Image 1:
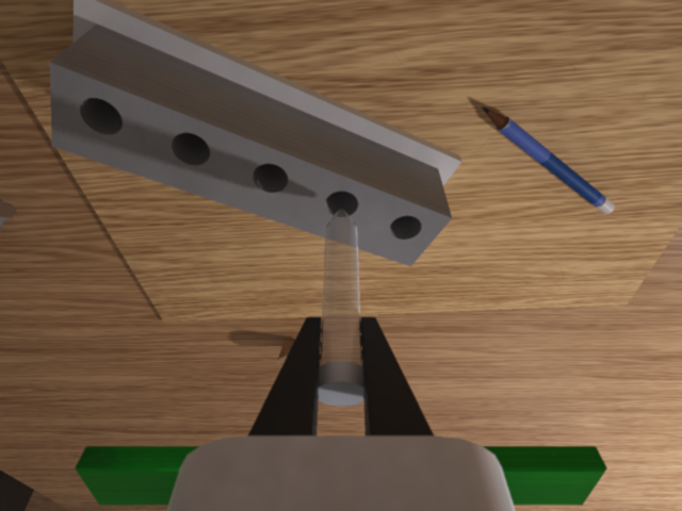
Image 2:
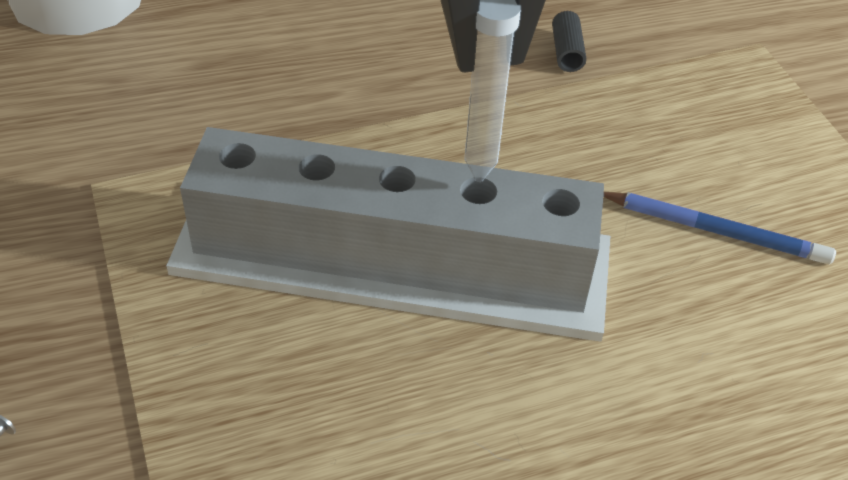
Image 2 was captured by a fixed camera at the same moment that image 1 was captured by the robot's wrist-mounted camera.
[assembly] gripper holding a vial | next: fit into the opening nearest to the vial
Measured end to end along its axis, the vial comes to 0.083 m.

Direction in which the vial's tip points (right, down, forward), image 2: [-0.03, 0.65, 0.76]
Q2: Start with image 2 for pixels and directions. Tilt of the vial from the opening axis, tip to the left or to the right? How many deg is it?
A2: 0°
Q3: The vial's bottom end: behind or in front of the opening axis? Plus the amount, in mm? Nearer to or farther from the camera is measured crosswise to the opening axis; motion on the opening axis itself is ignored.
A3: Behind, 1 mm
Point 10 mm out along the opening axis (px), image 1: (341,219)
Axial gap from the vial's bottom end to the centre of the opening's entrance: 6 mm
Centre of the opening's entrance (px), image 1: (341,204)
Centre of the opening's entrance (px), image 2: (478,190)
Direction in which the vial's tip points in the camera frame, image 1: [0.00, -0.72, 0.70]
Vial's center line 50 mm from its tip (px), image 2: (489,82)
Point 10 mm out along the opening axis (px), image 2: (480,172)
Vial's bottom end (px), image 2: (479,179)
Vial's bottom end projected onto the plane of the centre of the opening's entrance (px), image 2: (477,189)
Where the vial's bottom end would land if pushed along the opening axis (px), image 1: (341,203)
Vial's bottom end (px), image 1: (341,211)
